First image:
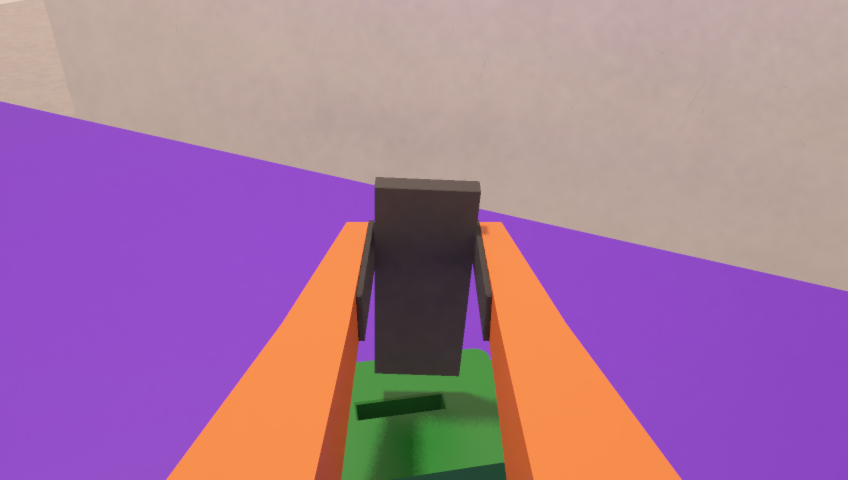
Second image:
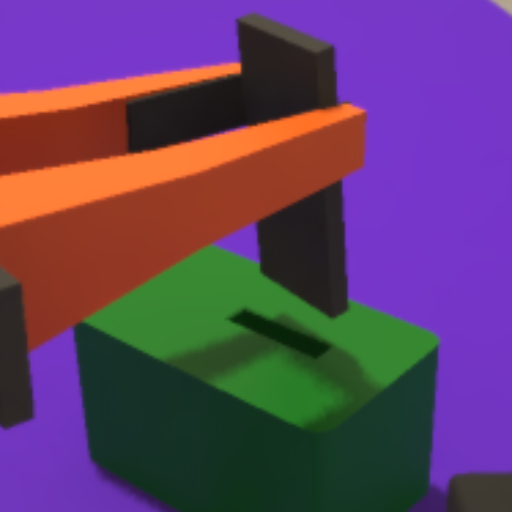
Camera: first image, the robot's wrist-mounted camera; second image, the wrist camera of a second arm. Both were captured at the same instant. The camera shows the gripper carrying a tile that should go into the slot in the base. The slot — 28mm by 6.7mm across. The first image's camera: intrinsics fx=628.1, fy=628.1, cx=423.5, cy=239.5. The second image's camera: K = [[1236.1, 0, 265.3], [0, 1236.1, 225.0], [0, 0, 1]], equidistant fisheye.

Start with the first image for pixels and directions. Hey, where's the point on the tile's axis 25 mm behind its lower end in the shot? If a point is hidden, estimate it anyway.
(420, 310)
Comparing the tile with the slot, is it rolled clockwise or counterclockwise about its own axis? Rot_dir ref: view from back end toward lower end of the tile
clockwise
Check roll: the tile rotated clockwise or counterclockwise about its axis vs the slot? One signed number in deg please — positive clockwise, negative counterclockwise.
+11
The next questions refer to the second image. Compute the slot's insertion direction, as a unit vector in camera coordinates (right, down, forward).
[0.02, 0.88, 0.47]
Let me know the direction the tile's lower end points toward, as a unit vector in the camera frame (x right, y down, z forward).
[0.08, 0.84, 0.54]
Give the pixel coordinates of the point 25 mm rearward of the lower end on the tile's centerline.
(297, 203)
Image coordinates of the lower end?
(303, 292)
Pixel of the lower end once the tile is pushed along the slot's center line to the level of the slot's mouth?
(304, 334)
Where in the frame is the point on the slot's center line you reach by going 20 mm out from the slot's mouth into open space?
(277, 260)
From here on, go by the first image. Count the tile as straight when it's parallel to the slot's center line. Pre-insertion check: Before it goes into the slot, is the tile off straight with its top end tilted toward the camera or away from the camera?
Its top end is tilted 6° toward the camera.
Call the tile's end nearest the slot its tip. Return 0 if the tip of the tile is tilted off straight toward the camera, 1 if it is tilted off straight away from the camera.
1
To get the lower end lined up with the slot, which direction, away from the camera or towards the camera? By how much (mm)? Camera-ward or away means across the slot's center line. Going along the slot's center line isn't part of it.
3.8 mm towards
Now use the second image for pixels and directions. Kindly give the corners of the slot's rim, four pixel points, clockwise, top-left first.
(227, 318), (244, 307), (332, 344), (315, 357)
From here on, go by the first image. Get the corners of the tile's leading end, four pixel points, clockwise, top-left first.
(375, 361), (458, 364), (459, 376), (374, 373)
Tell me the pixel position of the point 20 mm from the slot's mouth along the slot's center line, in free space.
(400, 357)
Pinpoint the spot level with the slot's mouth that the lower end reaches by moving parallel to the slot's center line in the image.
(416, 396)
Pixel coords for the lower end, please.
(416, 369)
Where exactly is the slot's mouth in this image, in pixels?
(400, 405)
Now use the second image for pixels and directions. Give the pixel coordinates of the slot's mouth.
(279, 331)
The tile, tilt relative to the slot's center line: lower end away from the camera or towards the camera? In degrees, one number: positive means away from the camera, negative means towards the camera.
+5
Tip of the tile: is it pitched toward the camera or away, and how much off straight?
Away, 5°
